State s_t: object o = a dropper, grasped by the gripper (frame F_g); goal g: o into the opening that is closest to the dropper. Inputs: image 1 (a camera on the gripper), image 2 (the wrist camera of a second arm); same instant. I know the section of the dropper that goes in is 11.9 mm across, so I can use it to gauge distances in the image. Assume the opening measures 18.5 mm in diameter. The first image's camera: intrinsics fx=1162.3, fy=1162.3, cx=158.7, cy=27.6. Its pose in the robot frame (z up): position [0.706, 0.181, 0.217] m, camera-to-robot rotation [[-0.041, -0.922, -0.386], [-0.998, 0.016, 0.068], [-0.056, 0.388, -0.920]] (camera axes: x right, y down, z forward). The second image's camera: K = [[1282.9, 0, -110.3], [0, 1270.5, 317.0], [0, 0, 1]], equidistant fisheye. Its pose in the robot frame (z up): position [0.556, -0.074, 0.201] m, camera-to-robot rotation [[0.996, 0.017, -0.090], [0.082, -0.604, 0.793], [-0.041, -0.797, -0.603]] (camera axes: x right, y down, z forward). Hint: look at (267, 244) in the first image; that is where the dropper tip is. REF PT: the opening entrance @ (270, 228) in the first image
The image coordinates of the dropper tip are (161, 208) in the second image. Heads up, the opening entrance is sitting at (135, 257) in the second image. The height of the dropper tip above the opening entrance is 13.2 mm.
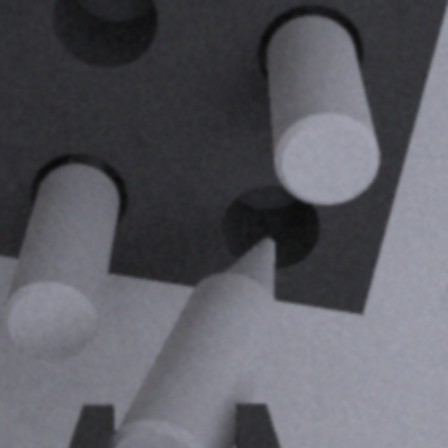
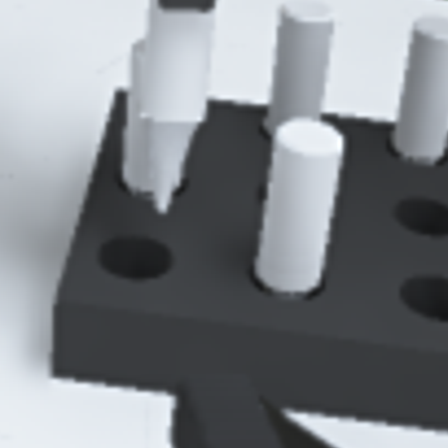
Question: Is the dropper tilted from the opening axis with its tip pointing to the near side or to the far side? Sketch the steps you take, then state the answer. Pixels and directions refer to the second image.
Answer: If it were straight, the dropper would be seen about 58° from end-on
It's seen about 73° from end-on
Its tail end leans 73 - 58 = 15° to the far side, so its tip points to the near side
So: near side
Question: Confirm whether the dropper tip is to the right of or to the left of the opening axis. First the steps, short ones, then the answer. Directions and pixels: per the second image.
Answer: Tip at (161, 208), opening at (135, 257)
Gap along the axis ≈ 13.2 mm
Pushed straight in, it lands at (156, 255)
Its miss has a component of 21.2 px right
Scale that way ≈ 4.21 px/mm
Offset = 21.2 / 4.21 = 5.0 mm
So: right
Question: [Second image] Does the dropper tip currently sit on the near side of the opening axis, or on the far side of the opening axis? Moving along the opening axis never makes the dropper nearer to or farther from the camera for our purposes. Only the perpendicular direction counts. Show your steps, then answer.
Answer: The second image: tip at (161, 208), opening at (135, 257)
The first image: tip at (267, 244), opening at (270, 228)
Let g be the gap along the axis, d the offset away from the second image's camera, and s the offset to the right in the second image
s ≈ 5.0 mm
In the second image it looks 11.8 mm out along the axis: 0.83 g + 0.56 d - 0.01 s = 11.8
In the first image it looks -0.7 mm across the axis (right is positive): -0.98 d + 0.18 s = -0.7
Solving: g = 13.2 mm, d = 1.6 mm
So: far side
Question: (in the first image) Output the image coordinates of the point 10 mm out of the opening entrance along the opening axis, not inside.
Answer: (272, 258)
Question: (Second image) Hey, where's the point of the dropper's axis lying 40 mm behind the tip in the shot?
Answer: (179, 40)
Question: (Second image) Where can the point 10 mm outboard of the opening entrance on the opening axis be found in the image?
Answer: (138, 222)
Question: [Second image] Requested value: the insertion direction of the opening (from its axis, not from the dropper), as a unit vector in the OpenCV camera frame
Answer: [0.04, 0.80, 0.60]
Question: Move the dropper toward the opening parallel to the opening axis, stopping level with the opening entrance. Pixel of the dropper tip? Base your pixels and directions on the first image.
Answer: (265, 204)
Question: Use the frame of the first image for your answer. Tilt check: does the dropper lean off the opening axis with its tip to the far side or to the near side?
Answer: far side
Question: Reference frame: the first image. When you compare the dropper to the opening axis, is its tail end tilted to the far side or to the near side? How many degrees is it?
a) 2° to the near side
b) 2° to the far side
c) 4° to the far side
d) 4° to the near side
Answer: d
